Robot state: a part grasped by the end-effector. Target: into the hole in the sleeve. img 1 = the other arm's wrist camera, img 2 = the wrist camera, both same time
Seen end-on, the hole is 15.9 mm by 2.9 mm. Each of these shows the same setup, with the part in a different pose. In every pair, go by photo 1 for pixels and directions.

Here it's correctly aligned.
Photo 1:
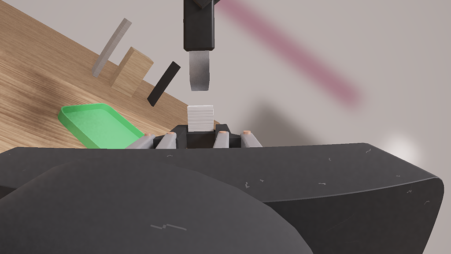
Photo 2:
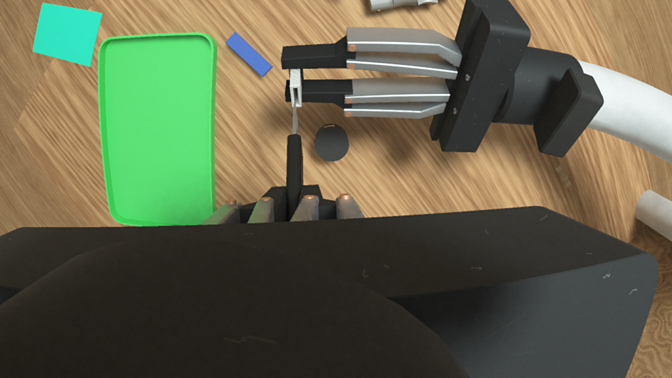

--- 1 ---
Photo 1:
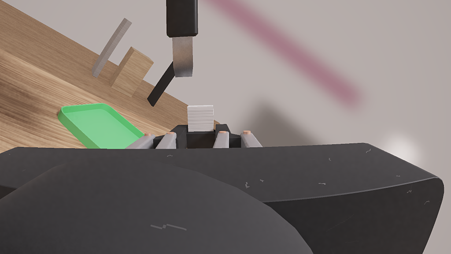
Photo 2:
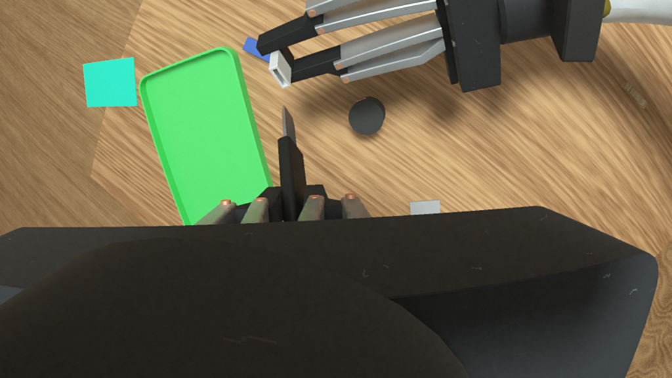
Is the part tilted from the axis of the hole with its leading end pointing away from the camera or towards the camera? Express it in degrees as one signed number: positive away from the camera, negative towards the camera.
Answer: 5
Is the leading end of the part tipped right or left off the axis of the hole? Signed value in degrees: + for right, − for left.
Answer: 1
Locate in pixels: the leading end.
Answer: [183, 76]
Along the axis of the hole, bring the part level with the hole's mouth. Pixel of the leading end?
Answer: [184, 106]

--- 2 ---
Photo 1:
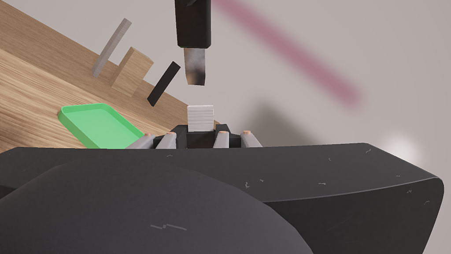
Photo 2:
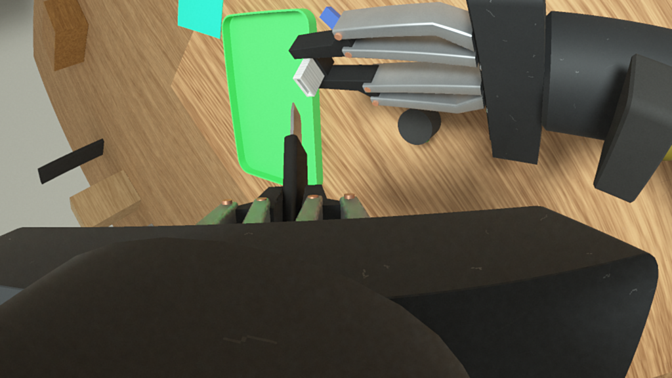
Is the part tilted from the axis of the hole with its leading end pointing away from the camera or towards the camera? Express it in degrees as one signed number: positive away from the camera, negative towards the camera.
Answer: 26
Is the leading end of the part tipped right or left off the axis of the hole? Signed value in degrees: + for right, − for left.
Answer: 1
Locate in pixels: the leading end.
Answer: [196, 84]
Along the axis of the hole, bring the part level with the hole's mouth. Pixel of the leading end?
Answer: [196, 106]

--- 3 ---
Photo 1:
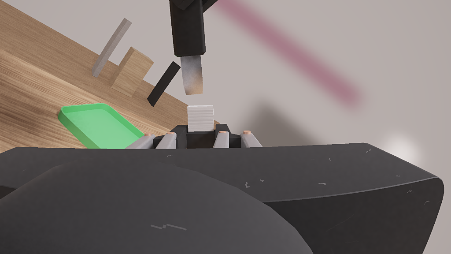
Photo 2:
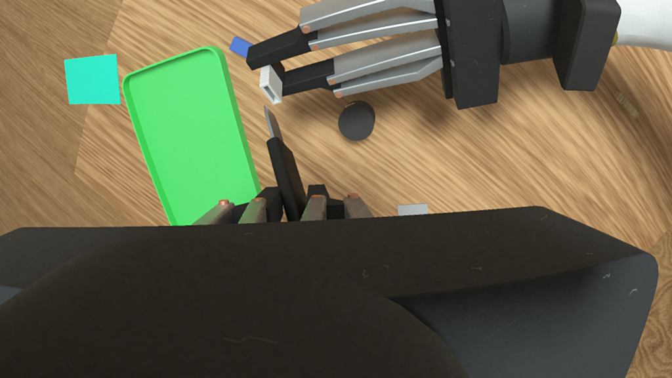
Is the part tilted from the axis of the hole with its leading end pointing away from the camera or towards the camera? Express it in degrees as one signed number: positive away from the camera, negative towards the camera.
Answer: 12
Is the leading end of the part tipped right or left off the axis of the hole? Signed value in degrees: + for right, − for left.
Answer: 4
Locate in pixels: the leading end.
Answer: [194, 94]
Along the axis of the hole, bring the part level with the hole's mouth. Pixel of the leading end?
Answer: [194, 105]

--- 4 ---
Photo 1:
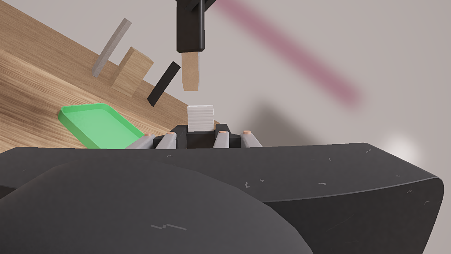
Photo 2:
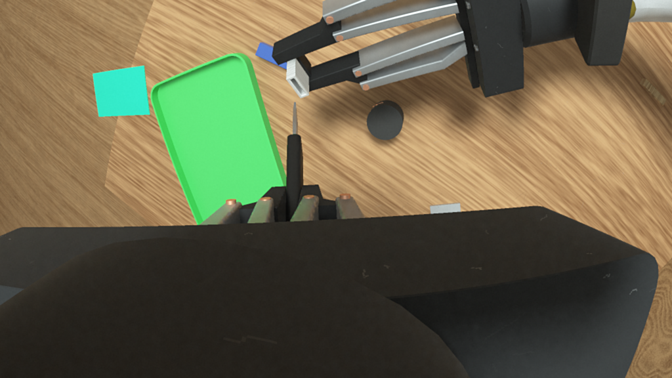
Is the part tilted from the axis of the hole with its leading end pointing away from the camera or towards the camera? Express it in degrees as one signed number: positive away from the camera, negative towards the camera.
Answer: 0
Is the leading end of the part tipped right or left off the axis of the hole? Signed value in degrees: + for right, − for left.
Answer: 0
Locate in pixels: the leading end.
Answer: [191, 90]
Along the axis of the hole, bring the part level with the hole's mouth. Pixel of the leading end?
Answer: [191, 105]

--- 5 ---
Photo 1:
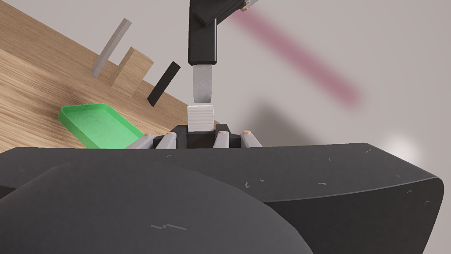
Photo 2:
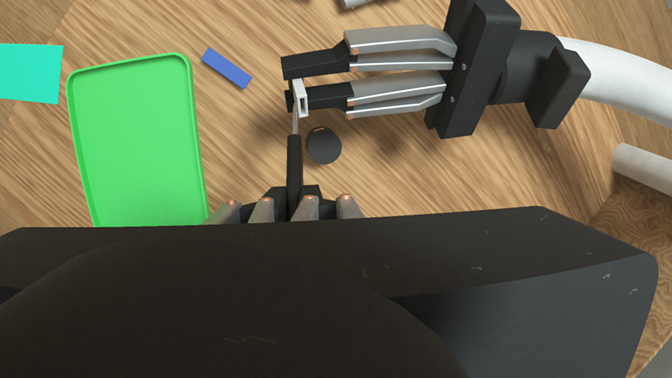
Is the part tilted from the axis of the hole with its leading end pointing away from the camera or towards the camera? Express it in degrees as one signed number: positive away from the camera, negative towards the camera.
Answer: -11
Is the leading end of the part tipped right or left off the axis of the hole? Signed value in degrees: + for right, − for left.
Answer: -1
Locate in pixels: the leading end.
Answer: [202, 102]
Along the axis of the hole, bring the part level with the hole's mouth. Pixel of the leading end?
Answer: [202, 104]
